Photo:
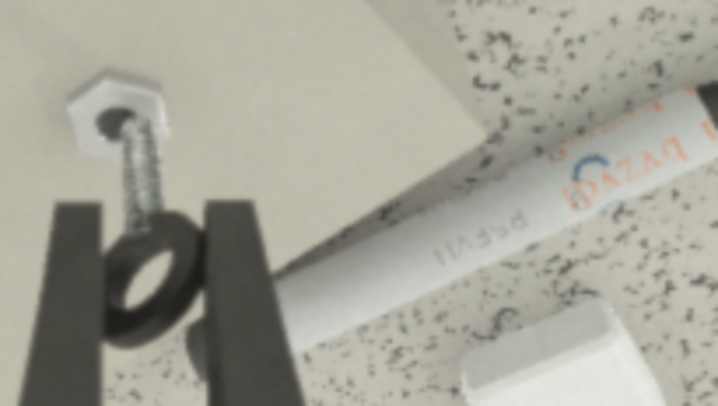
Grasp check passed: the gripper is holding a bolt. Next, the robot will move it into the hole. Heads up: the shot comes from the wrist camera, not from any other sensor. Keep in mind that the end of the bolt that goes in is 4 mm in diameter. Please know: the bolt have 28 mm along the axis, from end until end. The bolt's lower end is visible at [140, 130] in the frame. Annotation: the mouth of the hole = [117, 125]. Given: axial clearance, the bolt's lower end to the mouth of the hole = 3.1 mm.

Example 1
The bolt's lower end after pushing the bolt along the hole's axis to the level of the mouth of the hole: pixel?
[140, 111]
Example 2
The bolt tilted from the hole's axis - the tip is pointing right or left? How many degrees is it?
1° left
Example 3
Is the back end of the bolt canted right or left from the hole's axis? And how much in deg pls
1° right
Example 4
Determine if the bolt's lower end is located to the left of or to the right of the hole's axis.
Right
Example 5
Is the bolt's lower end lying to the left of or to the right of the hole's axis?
Right
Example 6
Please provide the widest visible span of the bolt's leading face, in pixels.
40
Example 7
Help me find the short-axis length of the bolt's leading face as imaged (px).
30
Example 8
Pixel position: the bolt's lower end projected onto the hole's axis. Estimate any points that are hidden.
[117, 144]
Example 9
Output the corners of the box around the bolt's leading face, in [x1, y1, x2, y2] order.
[121, 114, 160, 145]
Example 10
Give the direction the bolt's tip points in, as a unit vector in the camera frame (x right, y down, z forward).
[-0.06, -0.57, 0.82]
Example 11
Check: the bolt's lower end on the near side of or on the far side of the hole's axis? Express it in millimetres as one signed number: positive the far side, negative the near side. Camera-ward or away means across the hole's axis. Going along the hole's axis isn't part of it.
-2
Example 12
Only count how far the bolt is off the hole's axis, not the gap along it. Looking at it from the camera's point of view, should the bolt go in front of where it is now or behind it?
behind
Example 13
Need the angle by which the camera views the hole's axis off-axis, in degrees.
38
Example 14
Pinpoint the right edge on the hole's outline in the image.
[140, 124]
